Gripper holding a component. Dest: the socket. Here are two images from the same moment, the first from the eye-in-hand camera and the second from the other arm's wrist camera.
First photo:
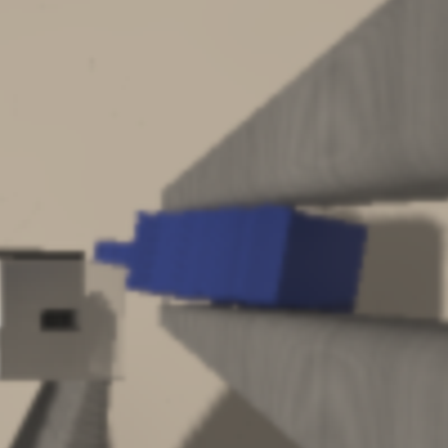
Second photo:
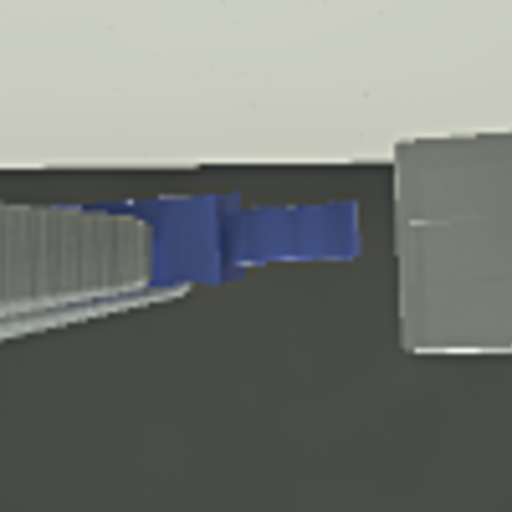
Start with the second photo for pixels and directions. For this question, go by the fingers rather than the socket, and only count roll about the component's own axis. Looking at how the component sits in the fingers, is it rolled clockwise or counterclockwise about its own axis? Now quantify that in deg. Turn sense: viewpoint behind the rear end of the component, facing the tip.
clockwise, 9°
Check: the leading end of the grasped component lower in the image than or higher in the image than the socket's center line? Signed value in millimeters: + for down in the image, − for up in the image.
-2.9
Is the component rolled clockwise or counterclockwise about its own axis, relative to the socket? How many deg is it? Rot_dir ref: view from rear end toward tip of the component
clockwise, 9°
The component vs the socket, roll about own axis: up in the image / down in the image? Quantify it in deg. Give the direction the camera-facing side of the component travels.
down, 9°
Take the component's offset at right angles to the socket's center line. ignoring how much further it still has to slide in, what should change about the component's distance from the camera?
make it closer
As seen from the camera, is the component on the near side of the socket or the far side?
far
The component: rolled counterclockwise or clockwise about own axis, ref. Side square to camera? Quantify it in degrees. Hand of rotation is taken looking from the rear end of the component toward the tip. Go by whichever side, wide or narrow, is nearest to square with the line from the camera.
Hard to tell from this view: somewhere between 7° clockwise and 36° counterclockwise. I'd look again from closer, or from another side.
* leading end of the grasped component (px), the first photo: [113, 254]
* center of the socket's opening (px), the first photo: [61, 320]
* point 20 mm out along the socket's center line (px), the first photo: [129, 330]
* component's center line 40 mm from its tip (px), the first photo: [299, 262]
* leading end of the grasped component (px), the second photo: [356, 229]
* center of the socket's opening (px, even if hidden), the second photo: [411, 253]
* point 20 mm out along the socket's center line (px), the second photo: [219, 265]
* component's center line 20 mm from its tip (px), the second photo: [180, 240]
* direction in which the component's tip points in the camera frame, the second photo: [0.97, -0.06, -0.23]
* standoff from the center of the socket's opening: 7.3 mm
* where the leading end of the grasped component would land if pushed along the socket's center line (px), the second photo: [424, 224]
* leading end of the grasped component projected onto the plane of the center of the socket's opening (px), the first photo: [89, 254]
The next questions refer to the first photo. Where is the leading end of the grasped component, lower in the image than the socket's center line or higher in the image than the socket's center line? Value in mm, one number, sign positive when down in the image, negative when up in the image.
-9.3
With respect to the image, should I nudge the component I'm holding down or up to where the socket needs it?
down
